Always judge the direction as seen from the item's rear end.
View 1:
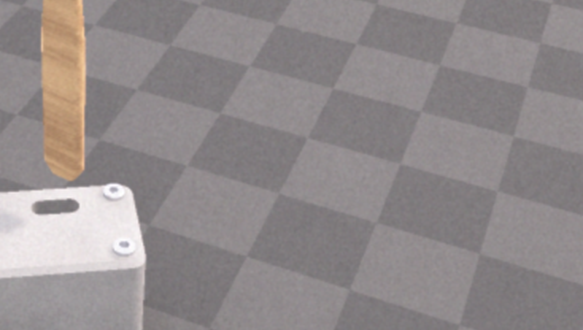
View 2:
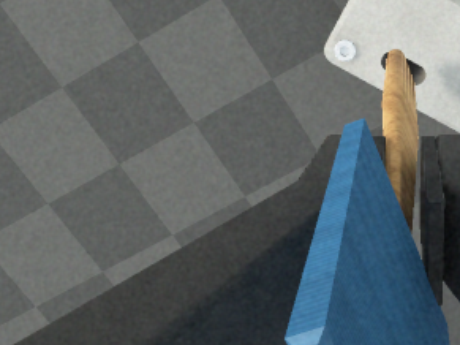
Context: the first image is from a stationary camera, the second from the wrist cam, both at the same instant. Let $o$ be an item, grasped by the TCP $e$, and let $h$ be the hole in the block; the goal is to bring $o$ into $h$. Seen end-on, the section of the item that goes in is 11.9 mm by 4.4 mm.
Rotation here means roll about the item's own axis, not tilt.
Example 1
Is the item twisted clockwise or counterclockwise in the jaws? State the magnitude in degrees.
Counterclockwise, 20 degrees
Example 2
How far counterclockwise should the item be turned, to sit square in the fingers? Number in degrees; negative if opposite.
-20
